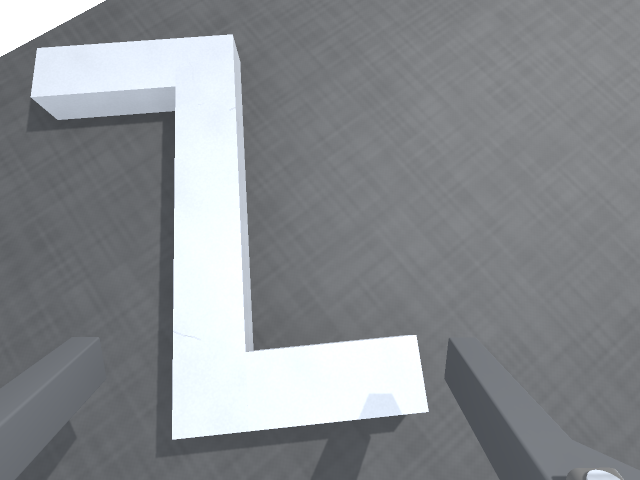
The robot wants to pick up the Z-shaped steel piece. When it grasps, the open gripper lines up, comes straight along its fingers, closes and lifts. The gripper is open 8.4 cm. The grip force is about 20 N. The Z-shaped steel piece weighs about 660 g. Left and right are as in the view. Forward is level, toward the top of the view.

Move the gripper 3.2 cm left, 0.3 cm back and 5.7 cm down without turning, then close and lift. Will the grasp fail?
Yes.

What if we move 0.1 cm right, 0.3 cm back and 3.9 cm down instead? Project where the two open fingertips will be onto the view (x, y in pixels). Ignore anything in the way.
[168, 361] and [410, 361]

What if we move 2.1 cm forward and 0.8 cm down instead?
[131, 277] and [429, 278]
